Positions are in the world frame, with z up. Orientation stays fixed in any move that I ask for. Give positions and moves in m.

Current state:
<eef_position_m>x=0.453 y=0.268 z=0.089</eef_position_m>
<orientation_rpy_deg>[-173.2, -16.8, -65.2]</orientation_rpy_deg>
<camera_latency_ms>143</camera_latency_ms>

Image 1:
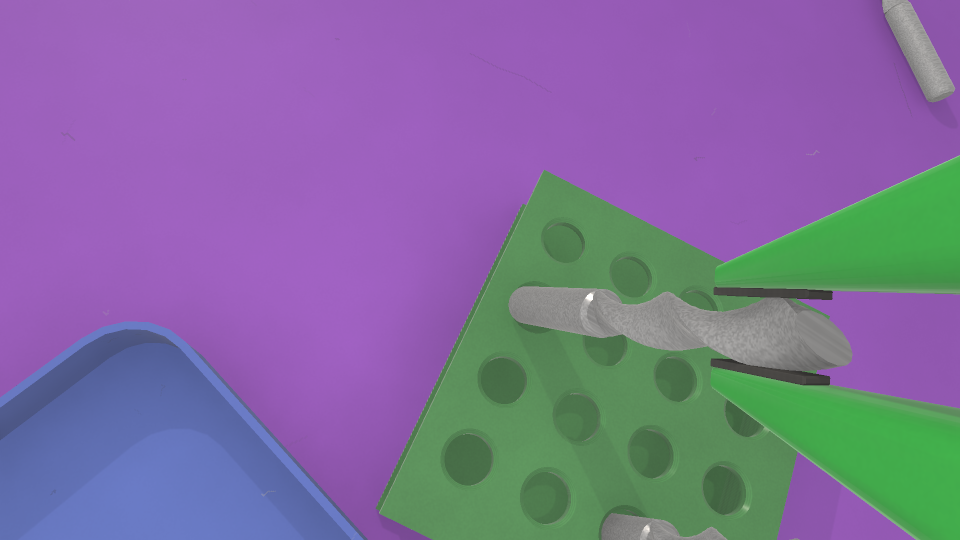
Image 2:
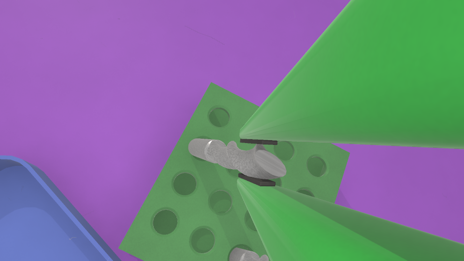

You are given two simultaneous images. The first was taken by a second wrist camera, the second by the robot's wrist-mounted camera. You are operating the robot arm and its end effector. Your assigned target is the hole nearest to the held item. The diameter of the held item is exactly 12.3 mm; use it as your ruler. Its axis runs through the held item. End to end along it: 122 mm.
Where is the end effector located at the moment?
x=0.453 y=0.268 z=0.089
